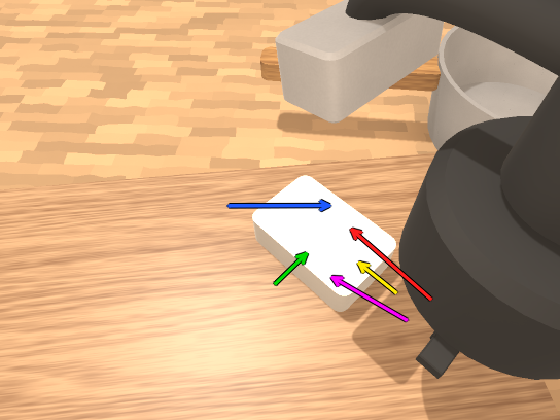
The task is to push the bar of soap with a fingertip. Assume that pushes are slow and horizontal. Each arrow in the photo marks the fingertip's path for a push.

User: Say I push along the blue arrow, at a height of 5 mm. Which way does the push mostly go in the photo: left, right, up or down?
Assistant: right

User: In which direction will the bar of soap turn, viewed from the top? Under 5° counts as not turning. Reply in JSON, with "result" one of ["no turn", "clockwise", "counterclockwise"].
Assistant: {"result": "clockwise"}
